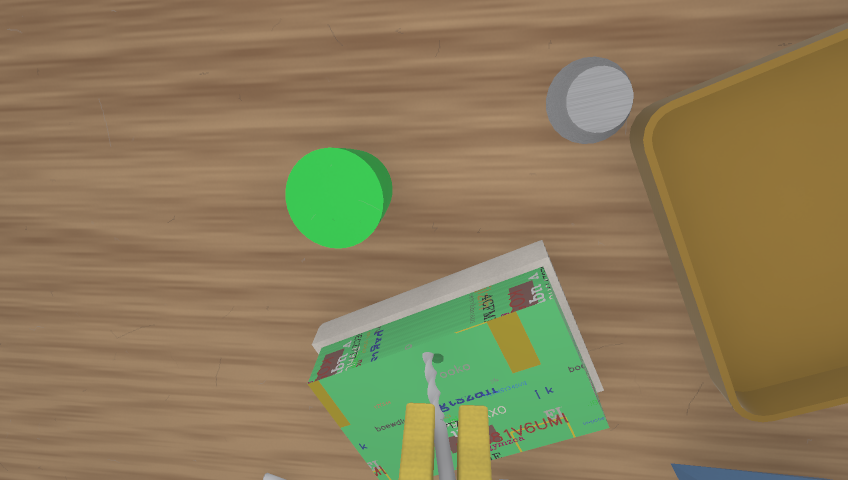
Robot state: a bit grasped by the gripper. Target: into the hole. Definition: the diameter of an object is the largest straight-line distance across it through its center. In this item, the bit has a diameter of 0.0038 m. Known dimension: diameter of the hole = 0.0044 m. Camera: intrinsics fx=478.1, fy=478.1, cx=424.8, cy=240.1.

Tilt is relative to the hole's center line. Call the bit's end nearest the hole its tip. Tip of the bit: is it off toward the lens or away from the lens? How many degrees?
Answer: Away from the lens, 5.9°

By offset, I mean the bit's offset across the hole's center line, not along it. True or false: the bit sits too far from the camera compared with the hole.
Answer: False

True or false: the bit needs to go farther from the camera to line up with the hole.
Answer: True

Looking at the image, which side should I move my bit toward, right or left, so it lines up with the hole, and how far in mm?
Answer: Right, 3 mm

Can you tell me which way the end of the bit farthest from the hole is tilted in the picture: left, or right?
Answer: Right

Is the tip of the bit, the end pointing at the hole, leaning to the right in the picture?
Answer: No
